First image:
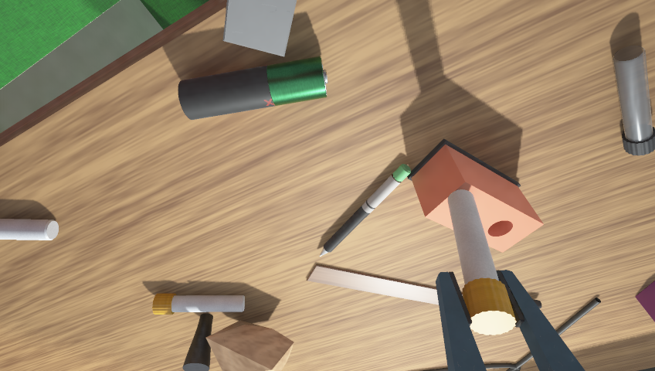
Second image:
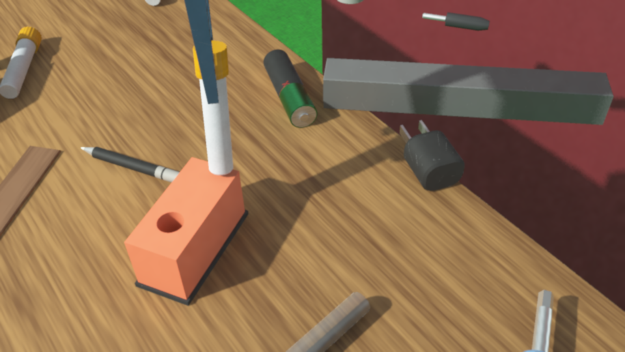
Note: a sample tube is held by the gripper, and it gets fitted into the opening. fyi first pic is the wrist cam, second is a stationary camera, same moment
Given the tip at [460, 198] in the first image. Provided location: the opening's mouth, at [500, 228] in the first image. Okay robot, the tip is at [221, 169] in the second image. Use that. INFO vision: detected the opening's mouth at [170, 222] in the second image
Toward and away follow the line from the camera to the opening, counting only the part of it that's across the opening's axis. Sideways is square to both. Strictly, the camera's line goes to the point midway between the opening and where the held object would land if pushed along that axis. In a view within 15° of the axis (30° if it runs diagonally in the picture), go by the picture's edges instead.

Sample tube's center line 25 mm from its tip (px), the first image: [469, 234]
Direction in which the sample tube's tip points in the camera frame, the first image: [0.13, -0.62, 0.78]
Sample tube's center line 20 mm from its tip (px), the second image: [218, 136]
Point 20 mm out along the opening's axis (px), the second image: [163, 194]
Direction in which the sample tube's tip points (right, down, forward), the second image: [0.00, 0.83, 0.56]
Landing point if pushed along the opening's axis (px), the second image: [221, 172]
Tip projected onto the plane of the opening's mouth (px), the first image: [458, 195]
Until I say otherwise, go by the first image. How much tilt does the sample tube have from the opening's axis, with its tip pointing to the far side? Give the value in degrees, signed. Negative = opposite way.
8
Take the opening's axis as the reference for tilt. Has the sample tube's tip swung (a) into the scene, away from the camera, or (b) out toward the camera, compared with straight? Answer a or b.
a
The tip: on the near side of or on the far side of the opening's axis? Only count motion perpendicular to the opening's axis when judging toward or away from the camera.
Near side
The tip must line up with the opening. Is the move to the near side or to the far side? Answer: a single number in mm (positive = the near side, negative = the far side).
-39.4
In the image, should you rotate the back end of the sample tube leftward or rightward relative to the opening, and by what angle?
Rightward, 7°
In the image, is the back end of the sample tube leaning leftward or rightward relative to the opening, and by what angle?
Leftward, 7°
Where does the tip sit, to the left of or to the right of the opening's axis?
Left
